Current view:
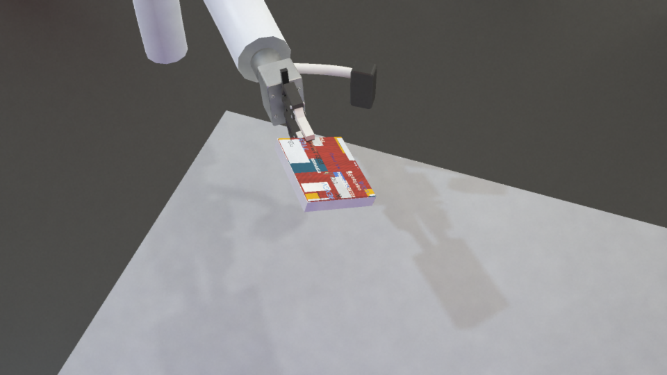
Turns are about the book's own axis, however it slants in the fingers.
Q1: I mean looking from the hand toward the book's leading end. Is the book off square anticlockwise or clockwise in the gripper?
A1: anticlockwise
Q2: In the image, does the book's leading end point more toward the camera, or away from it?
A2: toward
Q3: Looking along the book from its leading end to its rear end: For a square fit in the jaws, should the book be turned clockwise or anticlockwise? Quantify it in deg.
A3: anticlockwise, 20°
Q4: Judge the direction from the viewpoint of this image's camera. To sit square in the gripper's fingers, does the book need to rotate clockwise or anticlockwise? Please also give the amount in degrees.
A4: anticlockwise, 20°
